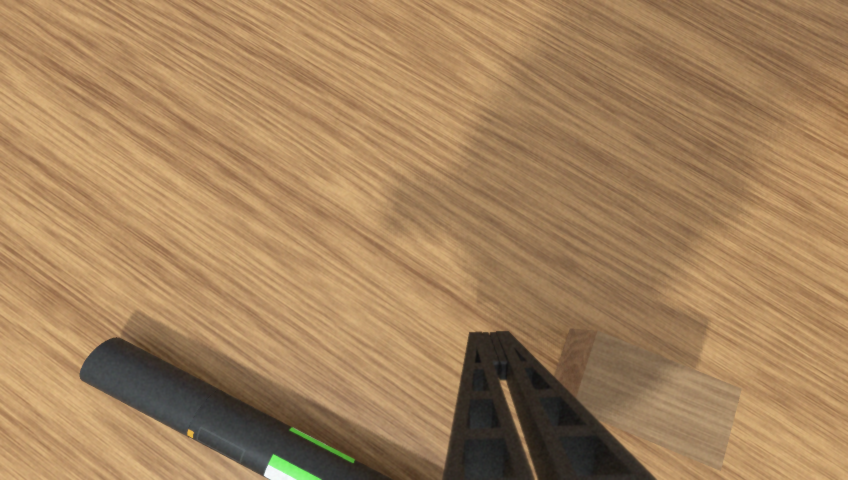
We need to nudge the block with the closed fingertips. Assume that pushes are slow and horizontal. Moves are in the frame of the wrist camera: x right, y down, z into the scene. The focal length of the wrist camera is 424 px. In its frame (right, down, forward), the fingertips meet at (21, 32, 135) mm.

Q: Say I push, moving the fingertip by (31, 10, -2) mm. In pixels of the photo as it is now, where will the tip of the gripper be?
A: (586, 373)

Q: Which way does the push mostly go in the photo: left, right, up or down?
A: right

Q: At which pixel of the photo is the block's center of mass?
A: (636, 391)

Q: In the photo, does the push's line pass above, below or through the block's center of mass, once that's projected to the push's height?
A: Through it

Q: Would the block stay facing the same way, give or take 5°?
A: Yes

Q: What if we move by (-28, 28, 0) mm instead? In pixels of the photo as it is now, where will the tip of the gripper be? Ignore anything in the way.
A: (402, 429)
